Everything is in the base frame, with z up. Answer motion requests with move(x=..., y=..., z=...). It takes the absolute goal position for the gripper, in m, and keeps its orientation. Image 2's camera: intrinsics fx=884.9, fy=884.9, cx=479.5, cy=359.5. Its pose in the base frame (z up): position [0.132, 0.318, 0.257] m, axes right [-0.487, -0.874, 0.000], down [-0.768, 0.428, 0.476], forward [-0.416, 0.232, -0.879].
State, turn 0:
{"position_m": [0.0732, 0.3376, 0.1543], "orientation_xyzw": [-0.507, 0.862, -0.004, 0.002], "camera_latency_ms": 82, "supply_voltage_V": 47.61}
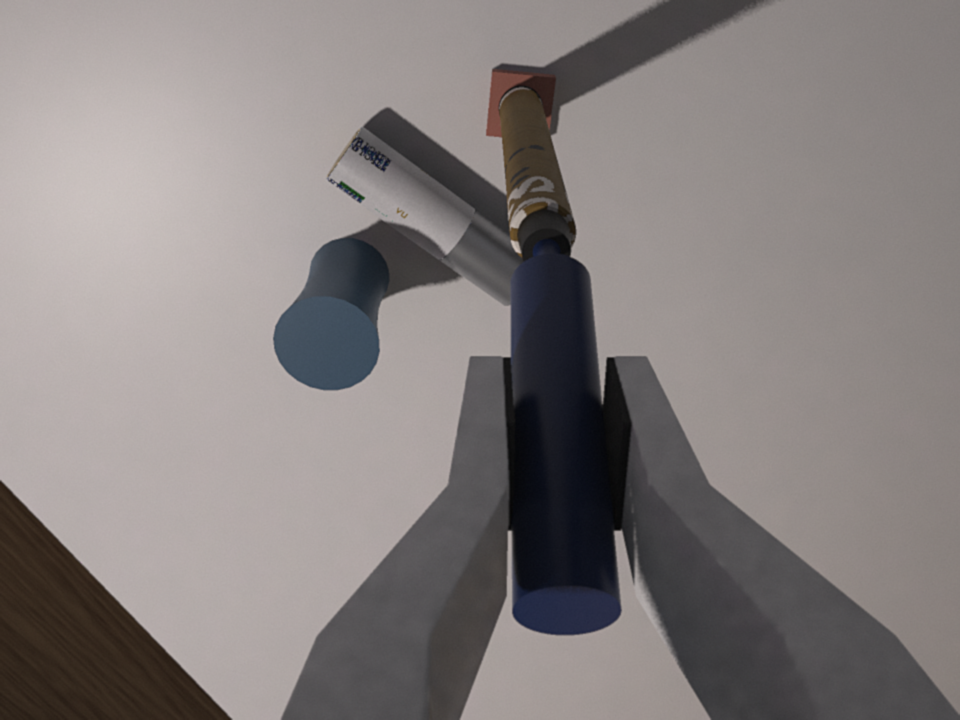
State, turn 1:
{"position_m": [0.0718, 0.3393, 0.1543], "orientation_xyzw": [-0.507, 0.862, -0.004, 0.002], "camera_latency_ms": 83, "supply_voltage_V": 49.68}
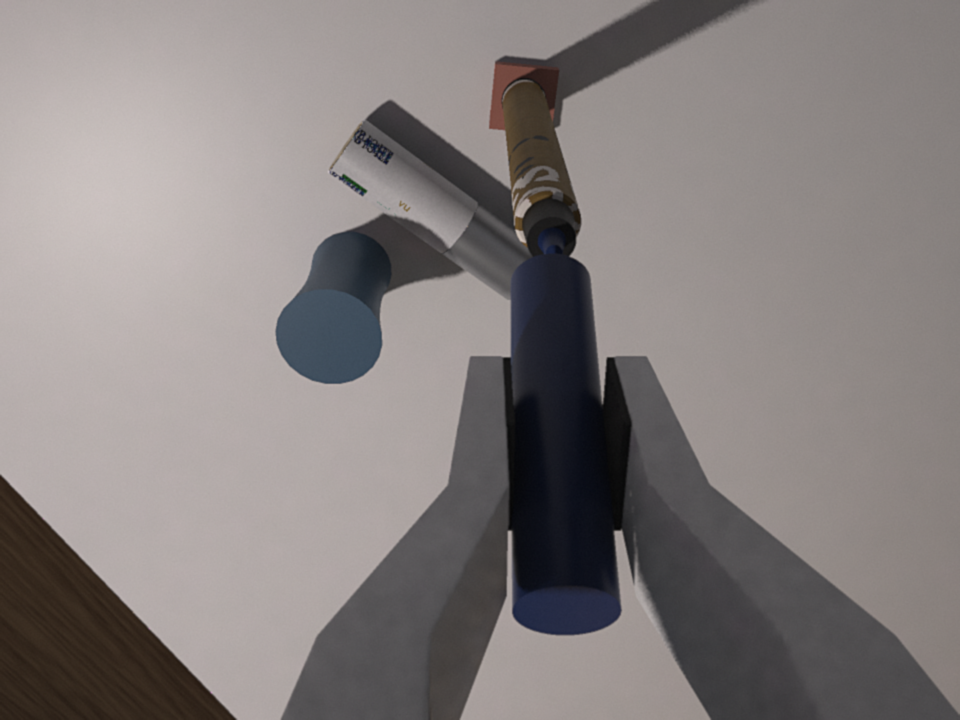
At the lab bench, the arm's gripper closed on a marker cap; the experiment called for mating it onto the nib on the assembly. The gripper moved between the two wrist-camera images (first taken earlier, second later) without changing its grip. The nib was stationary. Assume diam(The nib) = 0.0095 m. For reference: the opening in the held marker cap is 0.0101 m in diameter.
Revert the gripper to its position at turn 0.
move(x=0.0732, y=0.3376, z=0.1543)
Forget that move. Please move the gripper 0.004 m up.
move(x=0.0718, y=0.3393, z=0.1583)
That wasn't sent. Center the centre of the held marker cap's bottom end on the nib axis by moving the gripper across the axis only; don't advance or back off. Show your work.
Now at [0.0718, 0.3393, 0.1543]
Move by [0.0003, -0.0016, 0.0000]
x: 0.0718 + 0.0003 = 0.0721
y: 0.3393 - 0.0016 = 0.3377
z: 0.1543 + 0.0000 = 0.1543
=> move(x=0.0721, y=0.3377, z=0.1543)
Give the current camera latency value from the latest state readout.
83 ms
